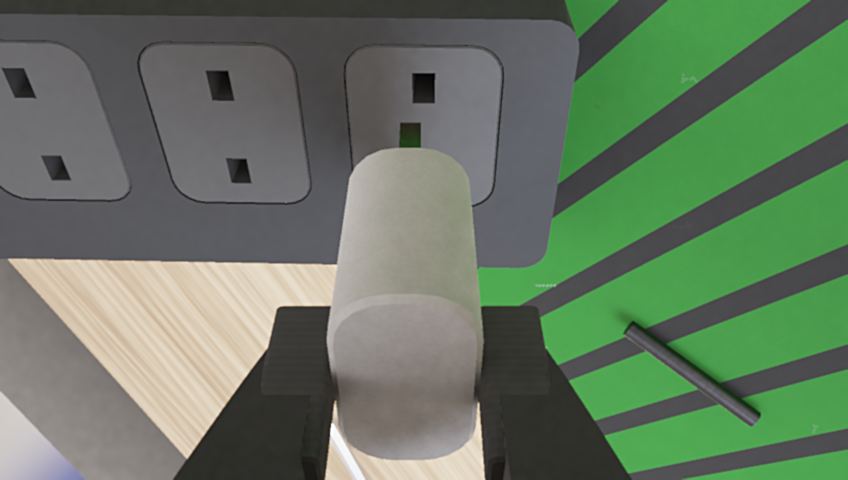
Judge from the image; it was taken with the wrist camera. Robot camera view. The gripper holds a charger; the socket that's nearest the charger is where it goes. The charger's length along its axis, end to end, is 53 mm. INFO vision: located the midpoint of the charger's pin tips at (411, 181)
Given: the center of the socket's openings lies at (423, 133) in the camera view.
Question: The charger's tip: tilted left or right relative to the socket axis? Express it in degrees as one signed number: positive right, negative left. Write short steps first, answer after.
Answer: Tip at (411, 181)
50 mm back along its center line: (406, 373)
If it were straight, that would be at (397, 377)
The difference has a component of 8.7 px right
At about 6.63 px/mm, that's 8.7 / 6.63 = 1.3 mm
Its back end leans asin(1.3 / 50) = 1° that way, so its tip points left
=> -1
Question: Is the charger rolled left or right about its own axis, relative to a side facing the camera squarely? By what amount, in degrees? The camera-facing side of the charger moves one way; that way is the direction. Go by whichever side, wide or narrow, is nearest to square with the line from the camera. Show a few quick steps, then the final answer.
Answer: Across its tip, its midline runs from (401, 181) to (421, 181)
Square to the camera, that would run from (401, 180) to (421, 181)
So it's rolled about 2° left
=> Left, 2°
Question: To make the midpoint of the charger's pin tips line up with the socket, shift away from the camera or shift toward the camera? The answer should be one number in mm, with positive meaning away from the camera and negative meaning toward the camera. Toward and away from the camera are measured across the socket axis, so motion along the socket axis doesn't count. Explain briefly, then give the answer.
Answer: Tip at (411, 181), socket at (423, 133)
Gap along the axis ≈ 14.9 mm
Pushed straight in, it lands at (414, 141)
Its miss has a component of 8.7 px away from the camera
Scale that way ≈ 3.83 px/mm
Offset = 8.7 / 3.83 = 2.3 mm
=> -2.3
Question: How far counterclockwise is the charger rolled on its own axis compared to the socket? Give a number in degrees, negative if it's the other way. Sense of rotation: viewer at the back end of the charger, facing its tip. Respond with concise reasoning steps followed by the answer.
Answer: Across its tip, its midline runs from (401, 181) to (421, 181)
Matched to the socket, that would run from (401, 181) to (421, 181)
So it's rolled about 0°
=> 0
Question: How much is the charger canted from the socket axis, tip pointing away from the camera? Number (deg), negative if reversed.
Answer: 1
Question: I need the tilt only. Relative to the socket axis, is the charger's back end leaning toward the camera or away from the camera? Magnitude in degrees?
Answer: Toward, 1°
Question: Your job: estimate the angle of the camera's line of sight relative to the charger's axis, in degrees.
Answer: 35°
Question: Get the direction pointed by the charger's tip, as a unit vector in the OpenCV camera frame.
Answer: [0.00, -0.65, 0.76]
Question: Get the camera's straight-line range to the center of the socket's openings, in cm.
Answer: 15.2 cm
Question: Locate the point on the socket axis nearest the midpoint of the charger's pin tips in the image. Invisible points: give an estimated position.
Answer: (421, 172)
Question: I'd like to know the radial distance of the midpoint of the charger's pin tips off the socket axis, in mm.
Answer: 3.0 mm
